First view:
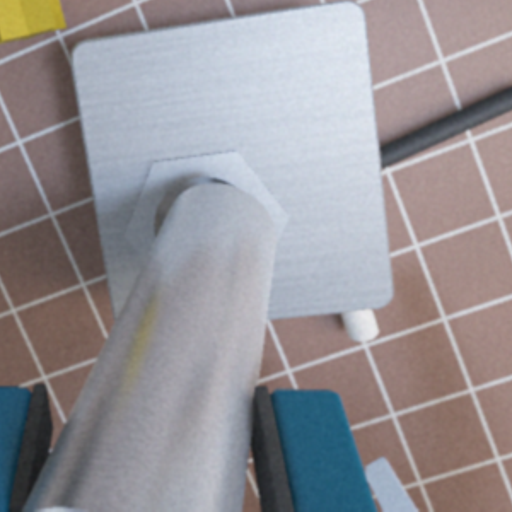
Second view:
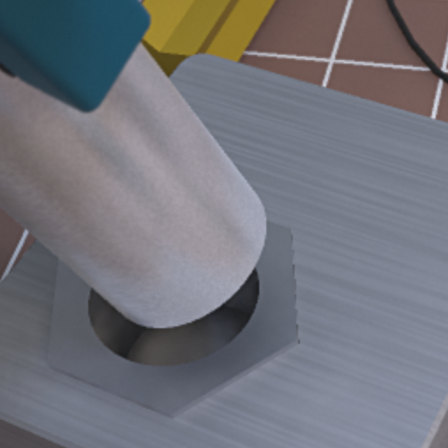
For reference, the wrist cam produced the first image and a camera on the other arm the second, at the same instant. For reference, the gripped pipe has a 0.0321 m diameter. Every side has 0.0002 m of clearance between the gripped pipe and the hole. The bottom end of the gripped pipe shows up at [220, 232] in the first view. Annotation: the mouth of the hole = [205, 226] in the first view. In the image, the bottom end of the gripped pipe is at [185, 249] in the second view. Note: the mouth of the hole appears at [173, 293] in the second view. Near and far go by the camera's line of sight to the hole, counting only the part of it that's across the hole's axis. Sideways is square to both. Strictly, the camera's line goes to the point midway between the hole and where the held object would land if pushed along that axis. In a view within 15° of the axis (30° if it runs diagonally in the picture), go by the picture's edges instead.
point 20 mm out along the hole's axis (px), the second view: [149, 224]
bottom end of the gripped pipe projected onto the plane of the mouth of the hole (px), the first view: [217, 217]
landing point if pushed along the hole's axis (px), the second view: [199, 291]
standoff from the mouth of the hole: 12 mm

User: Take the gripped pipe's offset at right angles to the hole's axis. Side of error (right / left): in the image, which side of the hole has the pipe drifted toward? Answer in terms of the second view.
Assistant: Right

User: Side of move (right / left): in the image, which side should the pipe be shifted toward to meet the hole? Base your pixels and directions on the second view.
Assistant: Left
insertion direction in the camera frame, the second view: [0.05, 0.54, 0.84]
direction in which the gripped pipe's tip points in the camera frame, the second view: [0.37, 0.46, 0.81]

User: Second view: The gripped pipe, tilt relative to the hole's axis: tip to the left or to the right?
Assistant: right

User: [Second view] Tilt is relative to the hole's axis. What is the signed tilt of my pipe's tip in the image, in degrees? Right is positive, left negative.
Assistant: 19°
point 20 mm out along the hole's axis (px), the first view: [209, 252]
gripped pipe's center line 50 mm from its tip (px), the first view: [180, 363]
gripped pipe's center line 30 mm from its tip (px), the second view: [85, 141]

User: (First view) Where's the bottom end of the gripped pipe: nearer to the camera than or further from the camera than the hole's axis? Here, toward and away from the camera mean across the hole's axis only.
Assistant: nearer

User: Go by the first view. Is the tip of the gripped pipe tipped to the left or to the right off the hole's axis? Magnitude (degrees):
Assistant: right, 16 degrees

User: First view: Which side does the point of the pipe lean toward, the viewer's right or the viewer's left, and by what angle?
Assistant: The viewer's right, 16°
